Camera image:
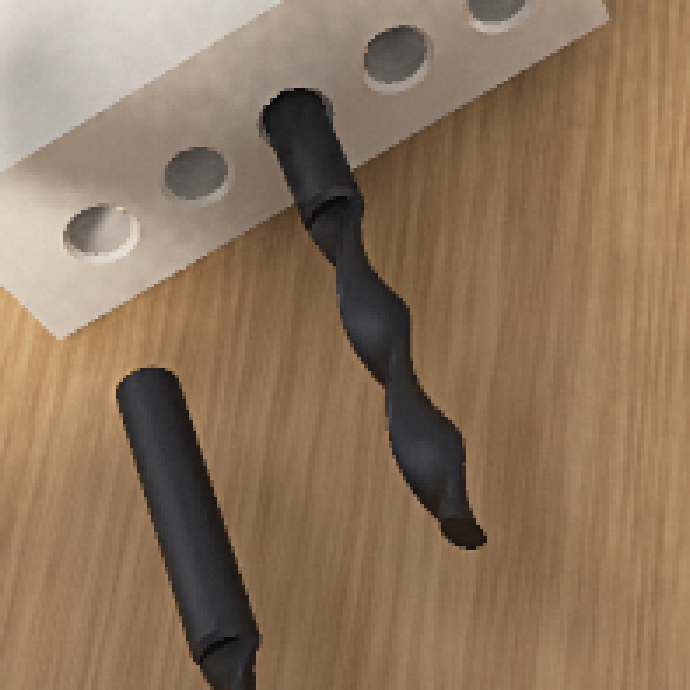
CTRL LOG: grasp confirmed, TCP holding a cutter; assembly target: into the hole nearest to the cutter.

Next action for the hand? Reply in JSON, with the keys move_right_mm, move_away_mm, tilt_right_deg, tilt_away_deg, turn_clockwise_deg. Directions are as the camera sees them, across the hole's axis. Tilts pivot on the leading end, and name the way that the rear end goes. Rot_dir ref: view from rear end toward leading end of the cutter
{"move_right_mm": 0.1, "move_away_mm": 0.0, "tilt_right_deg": 0, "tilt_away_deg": 0, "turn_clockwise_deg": 0}
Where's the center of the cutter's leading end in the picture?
(146, 385)
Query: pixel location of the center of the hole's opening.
(101, 234)
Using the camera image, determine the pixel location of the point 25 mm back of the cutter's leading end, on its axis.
(189, 526)
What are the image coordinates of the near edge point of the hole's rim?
(94, 211)
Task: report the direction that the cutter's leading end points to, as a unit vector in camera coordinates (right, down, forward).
[-0.31, -0.82, 0.49]
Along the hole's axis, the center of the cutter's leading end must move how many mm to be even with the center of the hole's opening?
30 mm
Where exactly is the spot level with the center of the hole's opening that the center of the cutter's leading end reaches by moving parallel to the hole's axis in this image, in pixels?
(100, 235)
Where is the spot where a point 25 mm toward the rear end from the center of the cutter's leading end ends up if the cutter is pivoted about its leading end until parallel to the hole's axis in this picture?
(189, 526)
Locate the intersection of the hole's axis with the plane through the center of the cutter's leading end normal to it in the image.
(147, 385)
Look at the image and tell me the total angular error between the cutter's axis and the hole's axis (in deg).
0
